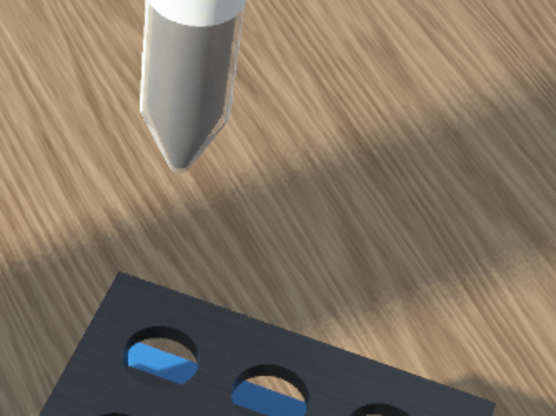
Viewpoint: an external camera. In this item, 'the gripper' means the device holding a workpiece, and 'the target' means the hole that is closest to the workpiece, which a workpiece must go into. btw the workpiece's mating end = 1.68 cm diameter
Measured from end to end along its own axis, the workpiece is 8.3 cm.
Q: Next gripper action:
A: It's lined up and straight, so push it straight in.
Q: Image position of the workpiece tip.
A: (179, 165)
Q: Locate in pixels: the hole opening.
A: (161, 356)
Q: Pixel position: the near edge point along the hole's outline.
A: (157, 388)
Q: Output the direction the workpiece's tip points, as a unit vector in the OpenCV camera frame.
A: [-0.09, 0.57, 0.82]
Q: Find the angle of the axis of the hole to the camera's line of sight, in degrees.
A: 36 degrees
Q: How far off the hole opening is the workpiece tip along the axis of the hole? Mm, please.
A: 62.7 mm
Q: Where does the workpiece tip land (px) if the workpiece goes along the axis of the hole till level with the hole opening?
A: (160, 357)
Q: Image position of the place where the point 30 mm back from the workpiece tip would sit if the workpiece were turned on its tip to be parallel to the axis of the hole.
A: (191, 44)
